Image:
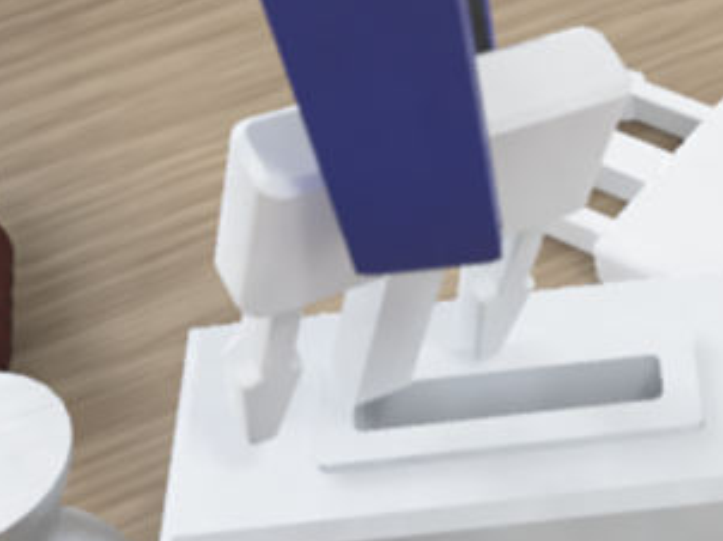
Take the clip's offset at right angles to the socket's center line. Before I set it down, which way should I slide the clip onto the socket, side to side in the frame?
Right
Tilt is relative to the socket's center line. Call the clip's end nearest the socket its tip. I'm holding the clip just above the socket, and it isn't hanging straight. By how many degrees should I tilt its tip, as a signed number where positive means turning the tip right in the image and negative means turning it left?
17°
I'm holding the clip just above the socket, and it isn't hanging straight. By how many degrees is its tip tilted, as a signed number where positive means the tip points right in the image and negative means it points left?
-17°
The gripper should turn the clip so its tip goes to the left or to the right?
So the tip goes to the right.
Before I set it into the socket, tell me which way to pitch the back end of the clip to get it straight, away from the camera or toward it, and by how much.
Away from the camera by 12°
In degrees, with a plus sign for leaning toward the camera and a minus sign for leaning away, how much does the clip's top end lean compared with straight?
+12°
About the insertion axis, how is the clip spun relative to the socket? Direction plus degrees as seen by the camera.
CCW 28°
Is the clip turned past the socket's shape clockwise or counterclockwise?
counterclockwise
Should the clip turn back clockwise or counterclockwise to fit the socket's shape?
clockwise
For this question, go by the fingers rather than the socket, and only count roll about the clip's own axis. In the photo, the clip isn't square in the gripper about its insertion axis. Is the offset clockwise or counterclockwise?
Counterclockwise
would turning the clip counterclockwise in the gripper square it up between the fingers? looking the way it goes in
no
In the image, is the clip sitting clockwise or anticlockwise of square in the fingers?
anticlockwise
